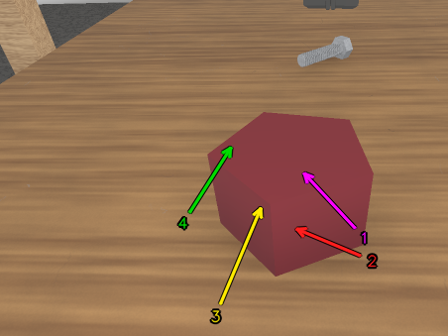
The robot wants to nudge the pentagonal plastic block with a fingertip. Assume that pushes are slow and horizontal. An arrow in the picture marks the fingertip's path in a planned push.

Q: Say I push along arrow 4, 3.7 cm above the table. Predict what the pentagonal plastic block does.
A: It slides, and turns clockwise by about 35° (seen from above).
